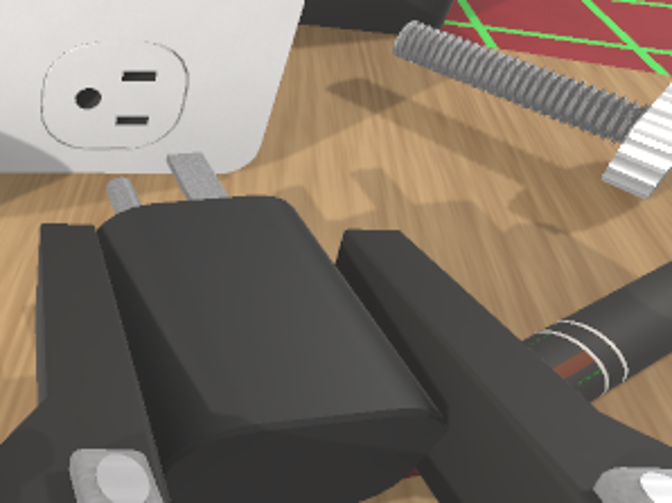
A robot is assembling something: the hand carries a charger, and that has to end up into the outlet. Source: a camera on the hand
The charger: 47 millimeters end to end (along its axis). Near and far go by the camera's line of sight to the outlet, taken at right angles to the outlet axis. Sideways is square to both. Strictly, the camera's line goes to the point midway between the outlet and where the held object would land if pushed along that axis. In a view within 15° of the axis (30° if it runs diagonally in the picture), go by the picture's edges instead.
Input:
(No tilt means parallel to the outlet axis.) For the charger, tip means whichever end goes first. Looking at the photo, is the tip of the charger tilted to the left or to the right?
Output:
To the left.

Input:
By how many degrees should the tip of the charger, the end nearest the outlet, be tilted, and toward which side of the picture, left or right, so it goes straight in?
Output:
6° to the right

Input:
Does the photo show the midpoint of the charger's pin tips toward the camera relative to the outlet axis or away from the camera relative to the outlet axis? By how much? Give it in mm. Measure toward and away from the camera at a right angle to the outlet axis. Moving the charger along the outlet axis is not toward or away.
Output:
4.3 mm toward

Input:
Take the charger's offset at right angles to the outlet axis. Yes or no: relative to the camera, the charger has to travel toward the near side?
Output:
No

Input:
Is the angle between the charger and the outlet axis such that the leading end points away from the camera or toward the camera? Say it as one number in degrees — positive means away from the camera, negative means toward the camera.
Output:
-6

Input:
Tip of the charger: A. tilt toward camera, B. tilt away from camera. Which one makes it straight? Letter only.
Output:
B
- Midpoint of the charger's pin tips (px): (149, 182)
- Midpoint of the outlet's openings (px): (113, 98)
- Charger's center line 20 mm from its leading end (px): (194, 276)
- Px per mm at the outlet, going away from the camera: 3.4
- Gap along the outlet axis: 32.7 mm
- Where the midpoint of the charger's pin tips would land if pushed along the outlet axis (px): (114, 82)
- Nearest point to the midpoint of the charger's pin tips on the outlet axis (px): (146, 200)
